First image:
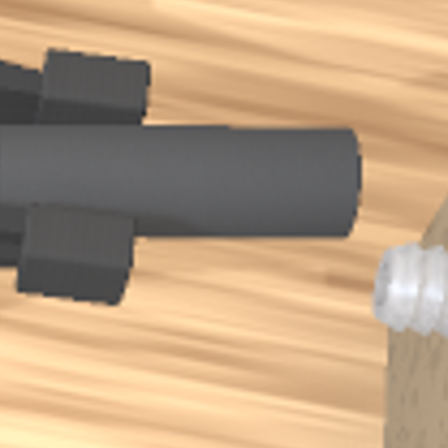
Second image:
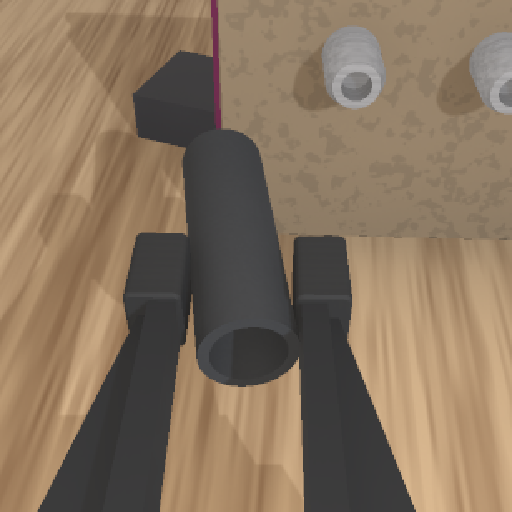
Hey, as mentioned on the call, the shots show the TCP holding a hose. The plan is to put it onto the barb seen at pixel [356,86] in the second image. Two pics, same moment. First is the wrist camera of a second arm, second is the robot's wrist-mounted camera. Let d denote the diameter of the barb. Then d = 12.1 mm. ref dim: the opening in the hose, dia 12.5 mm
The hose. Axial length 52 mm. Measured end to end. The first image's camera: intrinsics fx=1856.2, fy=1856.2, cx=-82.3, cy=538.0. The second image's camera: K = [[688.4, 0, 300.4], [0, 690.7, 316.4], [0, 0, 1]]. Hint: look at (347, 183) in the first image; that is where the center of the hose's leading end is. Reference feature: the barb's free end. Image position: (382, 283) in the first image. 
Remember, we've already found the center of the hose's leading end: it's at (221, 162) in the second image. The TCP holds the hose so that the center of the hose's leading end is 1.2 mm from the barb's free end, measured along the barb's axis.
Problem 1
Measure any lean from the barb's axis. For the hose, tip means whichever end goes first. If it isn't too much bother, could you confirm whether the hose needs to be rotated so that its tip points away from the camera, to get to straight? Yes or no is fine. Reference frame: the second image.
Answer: Yes
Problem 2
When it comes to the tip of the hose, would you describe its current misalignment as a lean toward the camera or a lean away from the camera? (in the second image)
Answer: Toward
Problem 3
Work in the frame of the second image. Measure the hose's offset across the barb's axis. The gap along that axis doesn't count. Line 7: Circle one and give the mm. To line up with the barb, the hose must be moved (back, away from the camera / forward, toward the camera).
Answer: Forward, toward the camera, 15 mm
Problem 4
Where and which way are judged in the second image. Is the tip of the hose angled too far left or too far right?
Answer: Too far left
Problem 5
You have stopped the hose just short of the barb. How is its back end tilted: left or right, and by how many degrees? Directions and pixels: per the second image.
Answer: Right, 8°
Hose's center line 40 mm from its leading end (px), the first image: (76, 181)
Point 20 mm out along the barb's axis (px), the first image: (234, 263)
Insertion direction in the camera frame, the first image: [0.99, 0.13, 0.00]
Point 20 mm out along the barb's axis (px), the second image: (366, 141)
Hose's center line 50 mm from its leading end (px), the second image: (247, 344)
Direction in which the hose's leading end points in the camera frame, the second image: [-0.16, -0.72, 0.67]
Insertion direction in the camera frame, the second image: [-0.03, -0.71, 0.71]
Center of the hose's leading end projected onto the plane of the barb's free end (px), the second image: (222, 159)
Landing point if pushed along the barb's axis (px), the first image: (355, 184)
